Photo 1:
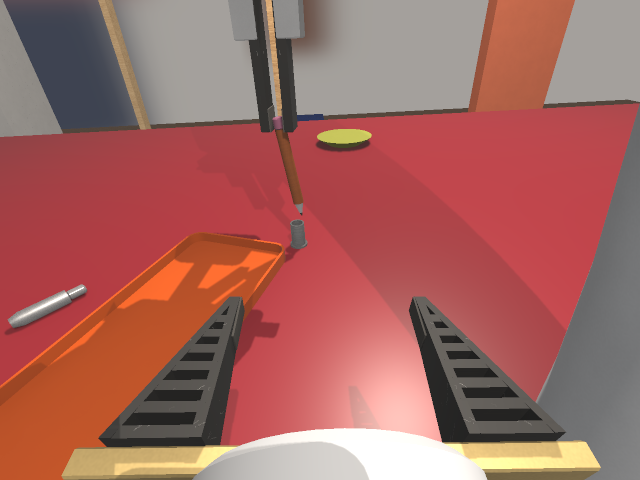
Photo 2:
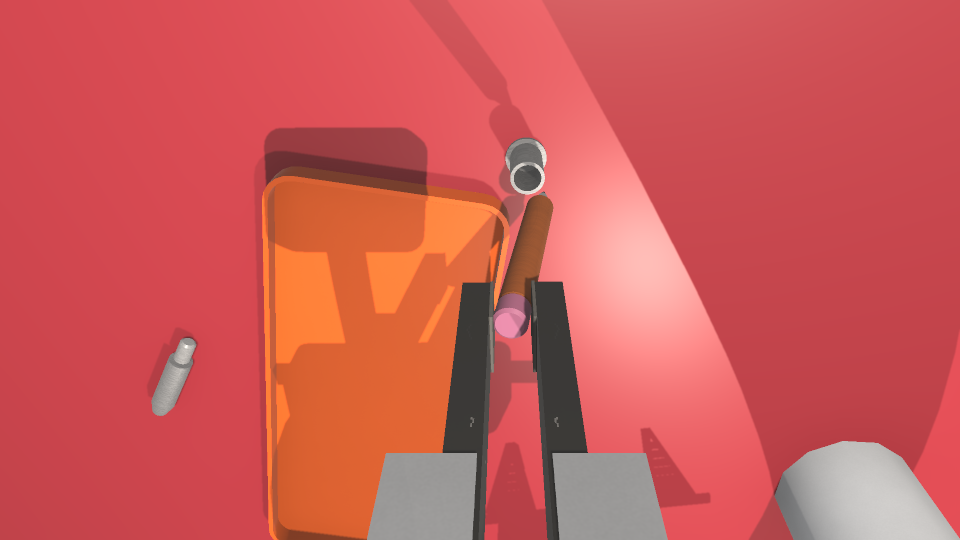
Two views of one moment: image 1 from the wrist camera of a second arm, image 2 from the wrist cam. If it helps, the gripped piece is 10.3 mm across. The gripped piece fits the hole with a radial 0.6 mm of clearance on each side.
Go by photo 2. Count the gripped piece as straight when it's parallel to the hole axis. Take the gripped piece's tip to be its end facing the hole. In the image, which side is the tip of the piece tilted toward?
Right
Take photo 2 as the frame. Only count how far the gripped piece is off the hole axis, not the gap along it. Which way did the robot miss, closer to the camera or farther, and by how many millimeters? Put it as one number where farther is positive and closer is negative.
+3.0 mm
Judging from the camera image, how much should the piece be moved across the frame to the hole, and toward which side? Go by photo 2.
6.0 mm toward the left
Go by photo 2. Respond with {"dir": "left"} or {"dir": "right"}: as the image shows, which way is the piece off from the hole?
{"dir": "right"}
